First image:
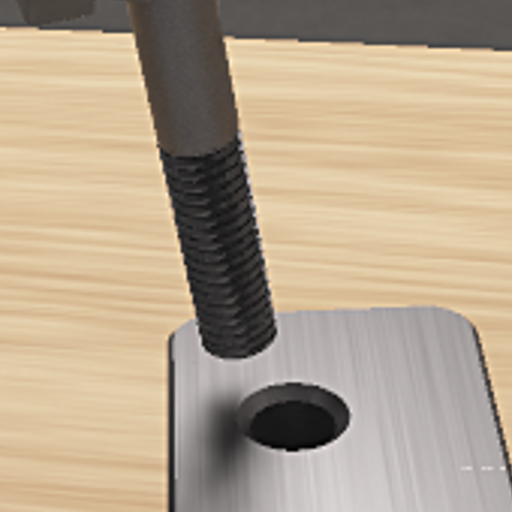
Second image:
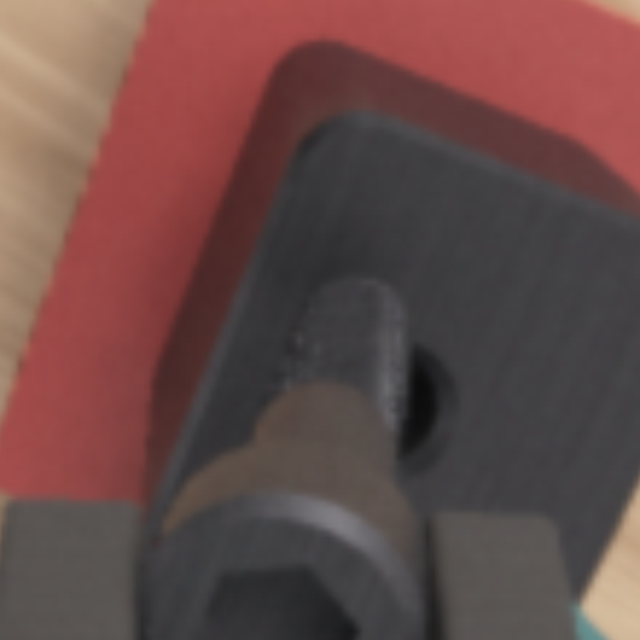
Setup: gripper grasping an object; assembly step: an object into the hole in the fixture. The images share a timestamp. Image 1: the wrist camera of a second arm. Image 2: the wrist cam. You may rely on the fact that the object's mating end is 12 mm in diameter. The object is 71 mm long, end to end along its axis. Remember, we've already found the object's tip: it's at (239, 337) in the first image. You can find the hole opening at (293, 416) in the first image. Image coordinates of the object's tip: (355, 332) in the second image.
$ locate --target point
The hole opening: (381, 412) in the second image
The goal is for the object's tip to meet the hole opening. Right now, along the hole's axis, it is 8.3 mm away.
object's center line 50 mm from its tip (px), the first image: (179, 38)
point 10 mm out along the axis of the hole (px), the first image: (293, 361)
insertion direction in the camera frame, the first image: [0.05, 0.75, 0.66]
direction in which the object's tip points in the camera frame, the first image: [0.20, 0.71, 0.68]
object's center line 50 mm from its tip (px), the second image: (308, 513)
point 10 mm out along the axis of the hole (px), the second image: (390, 444)
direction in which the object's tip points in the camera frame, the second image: [0.04, -0.34, 0.94]
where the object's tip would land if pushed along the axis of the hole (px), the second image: (348, 310)
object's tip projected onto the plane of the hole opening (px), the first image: (240, 381)
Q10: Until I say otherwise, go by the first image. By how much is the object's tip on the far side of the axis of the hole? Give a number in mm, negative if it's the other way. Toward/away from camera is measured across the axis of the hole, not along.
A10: 9.0
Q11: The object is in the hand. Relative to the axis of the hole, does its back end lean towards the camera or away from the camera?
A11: towards
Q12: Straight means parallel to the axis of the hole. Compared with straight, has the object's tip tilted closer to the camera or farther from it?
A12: Farther from the camera.
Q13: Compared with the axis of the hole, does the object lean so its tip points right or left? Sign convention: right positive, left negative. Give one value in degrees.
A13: 8
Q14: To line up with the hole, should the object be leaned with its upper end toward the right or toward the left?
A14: Its upper end should be leaned toward the right.
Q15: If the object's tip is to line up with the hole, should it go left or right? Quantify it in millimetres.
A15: right, 8.0 mm
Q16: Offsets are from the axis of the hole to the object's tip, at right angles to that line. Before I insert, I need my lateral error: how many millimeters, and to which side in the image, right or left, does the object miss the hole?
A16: 8.0 mm, left
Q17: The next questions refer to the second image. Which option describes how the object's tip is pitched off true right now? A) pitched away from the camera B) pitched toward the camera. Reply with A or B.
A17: A
